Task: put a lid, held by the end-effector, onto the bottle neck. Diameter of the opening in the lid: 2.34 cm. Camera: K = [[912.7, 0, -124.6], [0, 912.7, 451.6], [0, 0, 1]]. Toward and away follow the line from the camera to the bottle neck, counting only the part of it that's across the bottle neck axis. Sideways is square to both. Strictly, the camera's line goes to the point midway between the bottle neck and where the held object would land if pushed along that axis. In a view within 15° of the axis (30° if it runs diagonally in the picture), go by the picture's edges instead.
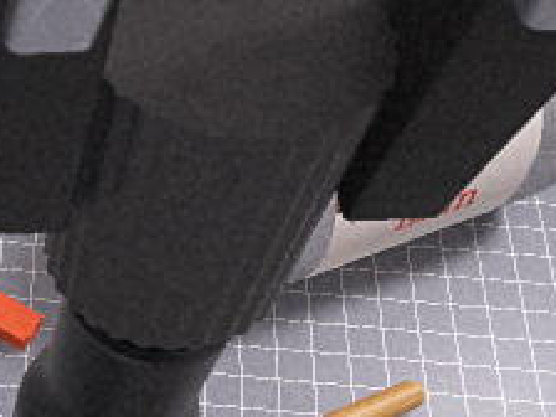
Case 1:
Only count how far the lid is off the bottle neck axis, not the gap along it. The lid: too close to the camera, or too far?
Too close

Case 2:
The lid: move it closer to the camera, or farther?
Farther

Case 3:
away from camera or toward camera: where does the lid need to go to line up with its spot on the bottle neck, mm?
away from camera, 0.9 mm

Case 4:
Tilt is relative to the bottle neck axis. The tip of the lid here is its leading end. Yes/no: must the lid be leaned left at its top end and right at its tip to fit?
no

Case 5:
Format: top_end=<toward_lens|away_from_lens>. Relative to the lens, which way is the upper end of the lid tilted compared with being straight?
top_end=away_from_lens

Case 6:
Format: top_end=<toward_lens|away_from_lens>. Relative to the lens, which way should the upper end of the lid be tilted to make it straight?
top_end=toward_lens

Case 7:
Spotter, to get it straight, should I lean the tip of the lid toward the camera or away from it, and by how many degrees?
Away from the camera, 4°

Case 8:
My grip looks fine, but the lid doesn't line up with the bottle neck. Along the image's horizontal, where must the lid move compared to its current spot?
To the right of it.

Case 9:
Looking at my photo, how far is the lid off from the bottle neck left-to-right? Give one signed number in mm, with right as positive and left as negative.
-0.7 mm
